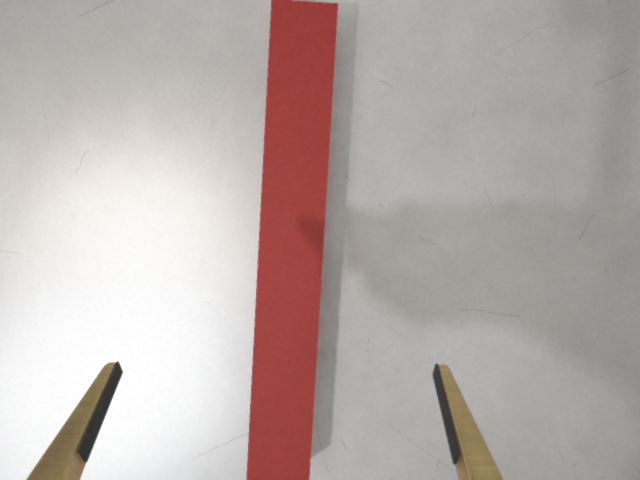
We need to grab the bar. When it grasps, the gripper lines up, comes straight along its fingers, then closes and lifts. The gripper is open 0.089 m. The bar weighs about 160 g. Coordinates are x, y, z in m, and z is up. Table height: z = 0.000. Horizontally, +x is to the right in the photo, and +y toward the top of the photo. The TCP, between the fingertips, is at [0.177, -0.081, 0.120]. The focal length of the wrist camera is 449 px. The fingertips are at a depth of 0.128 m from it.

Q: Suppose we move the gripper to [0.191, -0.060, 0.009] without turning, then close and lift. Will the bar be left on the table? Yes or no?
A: No

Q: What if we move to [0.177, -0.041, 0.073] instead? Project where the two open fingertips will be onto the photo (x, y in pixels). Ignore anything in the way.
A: [171, 222] and [402, 225]

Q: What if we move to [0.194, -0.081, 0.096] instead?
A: [201, 341] and [462, 344]

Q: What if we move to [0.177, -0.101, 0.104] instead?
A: [144, 410] and [419, 412]

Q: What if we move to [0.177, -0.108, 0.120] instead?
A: [123, 456] and [432, 458]
